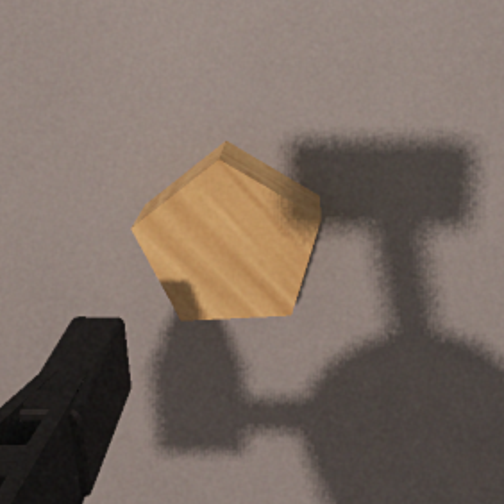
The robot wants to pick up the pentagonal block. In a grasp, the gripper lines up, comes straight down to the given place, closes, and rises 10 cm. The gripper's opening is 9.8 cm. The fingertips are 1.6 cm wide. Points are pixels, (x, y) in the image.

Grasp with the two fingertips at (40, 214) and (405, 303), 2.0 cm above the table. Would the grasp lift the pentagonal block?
No.
